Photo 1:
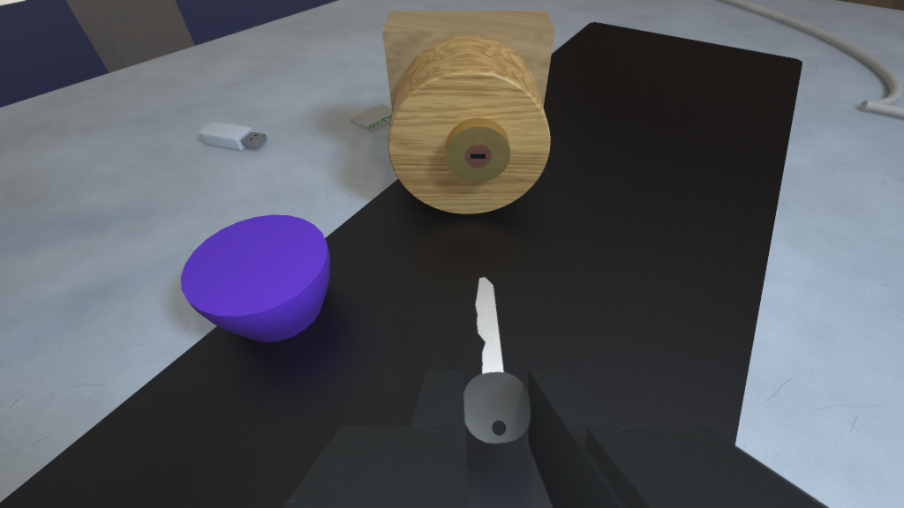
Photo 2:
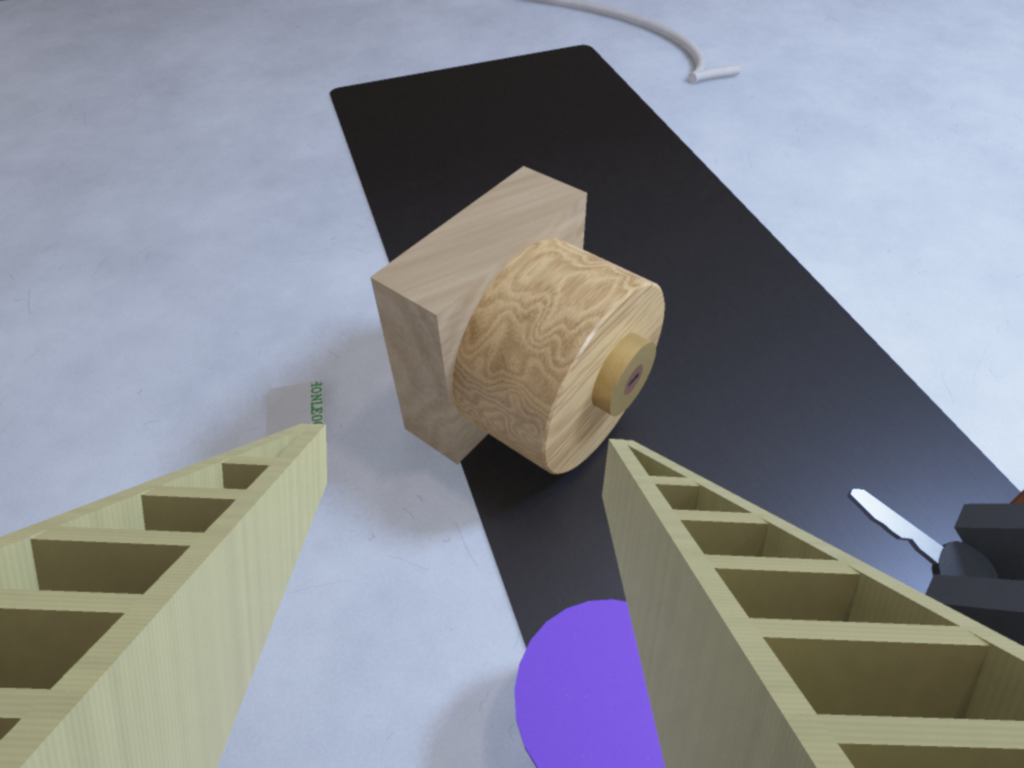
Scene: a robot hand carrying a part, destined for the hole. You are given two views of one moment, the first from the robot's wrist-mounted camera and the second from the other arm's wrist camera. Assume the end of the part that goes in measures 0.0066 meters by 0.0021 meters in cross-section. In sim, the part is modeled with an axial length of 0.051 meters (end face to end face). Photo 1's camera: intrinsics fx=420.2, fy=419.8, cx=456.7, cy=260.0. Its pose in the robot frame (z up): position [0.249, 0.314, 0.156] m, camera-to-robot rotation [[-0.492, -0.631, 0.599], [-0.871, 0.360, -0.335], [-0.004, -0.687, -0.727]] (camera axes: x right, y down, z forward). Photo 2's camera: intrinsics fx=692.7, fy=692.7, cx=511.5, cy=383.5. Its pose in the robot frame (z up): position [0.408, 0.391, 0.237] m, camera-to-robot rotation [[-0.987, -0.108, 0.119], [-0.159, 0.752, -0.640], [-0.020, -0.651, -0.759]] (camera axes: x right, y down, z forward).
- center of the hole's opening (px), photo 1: (478, 156)
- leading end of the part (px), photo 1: (482, 278)
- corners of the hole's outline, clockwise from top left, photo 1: (470, 153), (485, 153), (485, 158), (470, 158)
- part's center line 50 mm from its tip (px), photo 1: (499, 439)
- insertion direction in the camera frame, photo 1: [0.00, -0.73, 0.69]
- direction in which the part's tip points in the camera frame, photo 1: [-0.07, -0.90, 0.43]
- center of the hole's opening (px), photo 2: (633, 379)
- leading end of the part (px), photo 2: (849, 492)
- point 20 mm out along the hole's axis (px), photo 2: (682, 405)
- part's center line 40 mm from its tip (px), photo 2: (962, 573)
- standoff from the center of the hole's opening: 79 mm
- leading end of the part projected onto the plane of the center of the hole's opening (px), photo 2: (632, 376)
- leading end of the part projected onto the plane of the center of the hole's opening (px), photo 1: (475, 150)

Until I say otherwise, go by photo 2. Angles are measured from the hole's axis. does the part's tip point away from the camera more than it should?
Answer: no

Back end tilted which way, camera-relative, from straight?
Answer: Away from the camera.

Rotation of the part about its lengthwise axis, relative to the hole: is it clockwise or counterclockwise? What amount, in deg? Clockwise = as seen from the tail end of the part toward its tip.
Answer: 0°

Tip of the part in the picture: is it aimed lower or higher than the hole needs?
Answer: higher

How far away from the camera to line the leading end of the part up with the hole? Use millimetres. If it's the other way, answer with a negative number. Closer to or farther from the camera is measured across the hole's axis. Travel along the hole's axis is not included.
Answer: 4

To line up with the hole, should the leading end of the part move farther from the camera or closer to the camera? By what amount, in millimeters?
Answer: farther, 4 mm
